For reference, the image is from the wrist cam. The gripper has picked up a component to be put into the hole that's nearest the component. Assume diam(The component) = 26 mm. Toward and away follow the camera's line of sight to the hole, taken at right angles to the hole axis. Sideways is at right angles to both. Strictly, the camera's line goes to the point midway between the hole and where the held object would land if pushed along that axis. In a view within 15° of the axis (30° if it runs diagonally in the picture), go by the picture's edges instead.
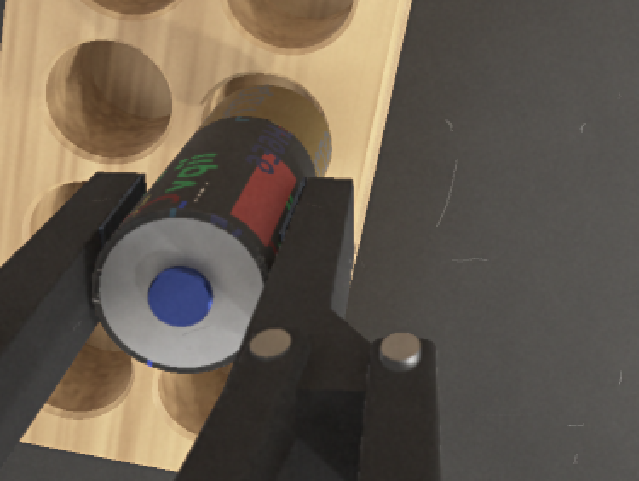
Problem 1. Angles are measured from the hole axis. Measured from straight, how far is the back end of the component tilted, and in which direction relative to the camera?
3°, toward the camera
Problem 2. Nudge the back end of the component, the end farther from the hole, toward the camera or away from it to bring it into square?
Away from it
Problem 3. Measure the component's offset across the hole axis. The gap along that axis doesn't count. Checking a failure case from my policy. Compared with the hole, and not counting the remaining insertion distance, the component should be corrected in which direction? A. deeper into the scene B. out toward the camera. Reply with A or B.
A
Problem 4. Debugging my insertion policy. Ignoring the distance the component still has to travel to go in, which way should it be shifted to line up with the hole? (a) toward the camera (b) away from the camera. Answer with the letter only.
b
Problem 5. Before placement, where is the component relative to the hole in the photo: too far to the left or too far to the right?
It's too far to the right.
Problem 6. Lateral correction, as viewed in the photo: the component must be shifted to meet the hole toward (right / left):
Left
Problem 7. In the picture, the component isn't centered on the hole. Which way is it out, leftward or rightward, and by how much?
Rightward, 2.2 mm
